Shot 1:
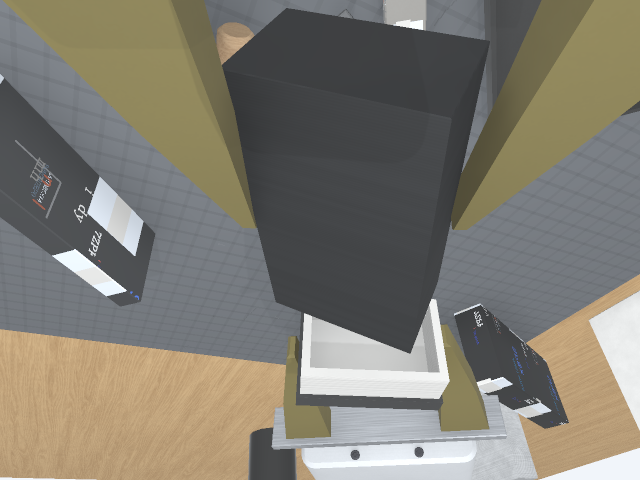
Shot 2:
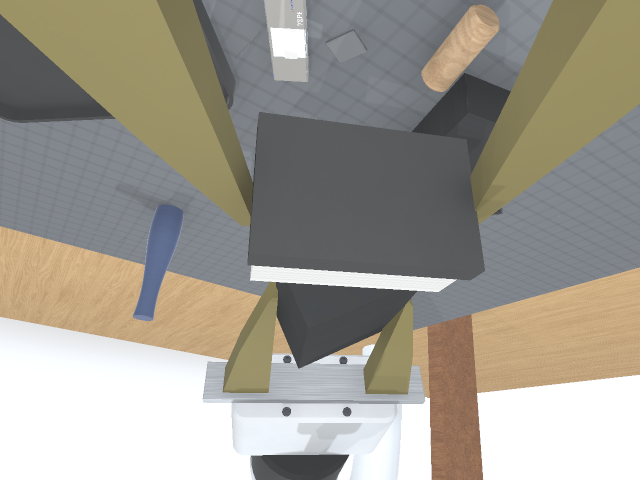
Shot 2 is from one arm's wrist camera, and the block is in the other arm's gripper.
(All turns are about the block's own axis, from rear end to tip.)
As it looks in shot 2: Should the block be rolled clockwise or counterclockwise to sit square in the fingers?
Clockwise
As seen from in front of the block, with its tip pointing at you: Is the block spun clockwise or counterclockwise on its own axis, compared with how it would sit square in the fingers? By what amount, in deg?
24° counterclockwise
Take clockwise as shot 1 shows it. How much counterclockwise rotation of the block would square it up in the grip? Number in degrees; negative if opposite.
+24
